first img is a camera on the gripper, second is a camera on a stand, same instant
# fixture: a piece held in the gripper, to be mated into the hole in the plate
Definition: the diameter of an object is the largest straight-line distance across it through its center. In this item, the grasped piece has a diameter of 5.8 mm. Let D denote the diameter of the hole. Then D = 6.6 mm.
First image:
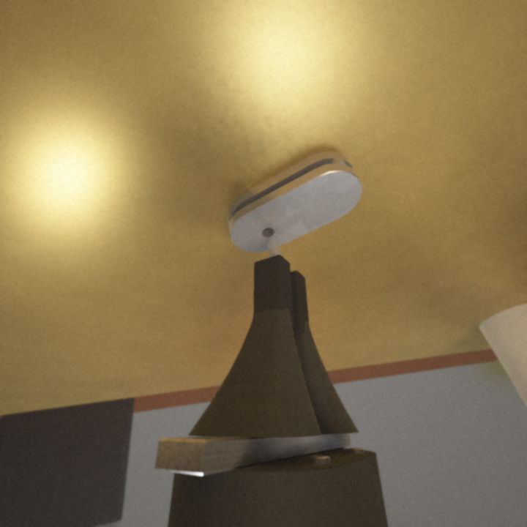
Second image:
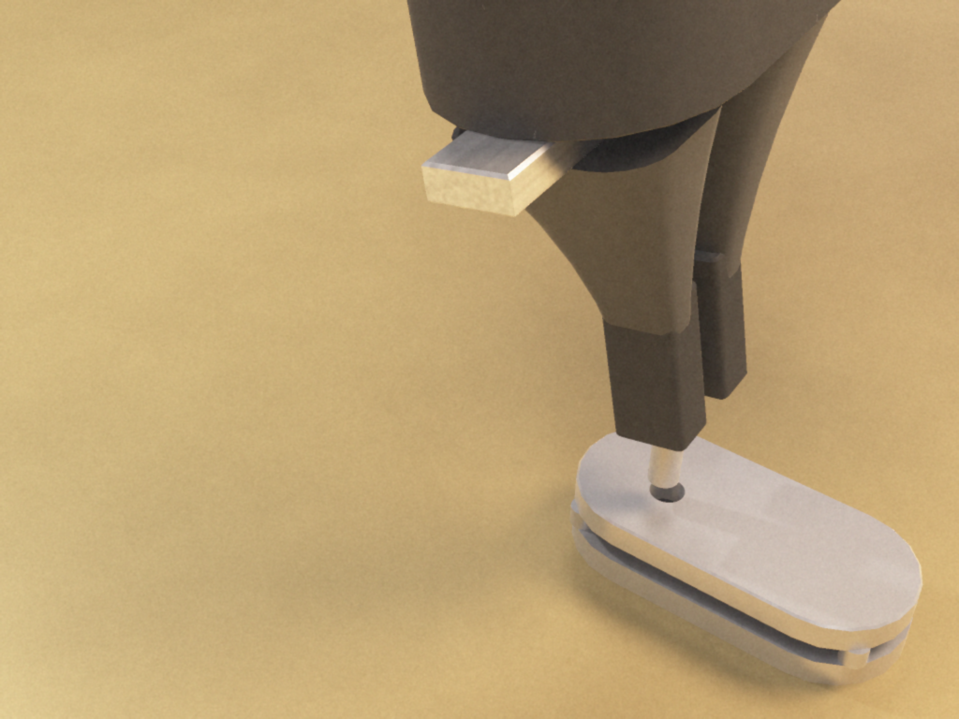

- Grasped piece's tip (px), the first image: [272, 243]
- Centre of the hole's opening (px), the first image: [268, 232]
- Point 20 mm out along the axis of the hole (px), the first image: [275, 265]
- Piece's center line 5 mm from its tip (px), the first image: [274, 251]
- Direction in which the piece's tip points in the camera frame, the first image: [-0.12, -0.78, 0.61]
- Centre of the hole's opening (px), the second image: [667, 490]
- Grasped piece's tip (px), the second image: [663, 477]
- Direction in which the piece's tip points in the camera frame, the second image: [-0.04, 0.81, 0.58]
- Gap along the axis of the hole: 5.4 mm
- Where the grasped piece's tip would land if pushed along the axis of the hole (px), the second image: [660, 499]
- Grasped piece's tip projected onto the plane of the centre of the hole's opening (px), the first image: [271, 235]

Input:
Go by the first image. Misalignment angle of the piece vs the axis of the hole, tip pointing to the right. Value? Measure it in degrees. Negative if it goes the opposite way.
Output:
+1.0

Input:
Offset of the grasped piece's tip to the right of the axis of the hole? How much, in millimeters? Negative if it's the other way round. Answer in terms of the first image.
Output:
+1.2

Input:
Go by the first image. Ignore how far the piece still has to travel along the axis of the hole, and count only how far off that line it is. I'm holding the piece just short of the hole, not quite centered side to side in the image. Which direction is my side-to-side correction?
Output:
Leftward.

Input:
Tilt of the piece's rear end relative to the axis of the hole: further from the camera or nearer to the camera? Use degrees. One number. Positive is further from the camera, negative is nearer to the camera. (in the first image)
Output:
-2.4

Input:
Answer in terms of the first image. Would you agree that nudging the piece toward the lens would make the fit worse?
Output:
No

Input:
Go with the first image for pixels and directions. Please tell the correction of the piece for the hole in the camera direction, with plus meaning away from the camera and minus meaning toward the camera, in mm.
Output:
-2.6 mm
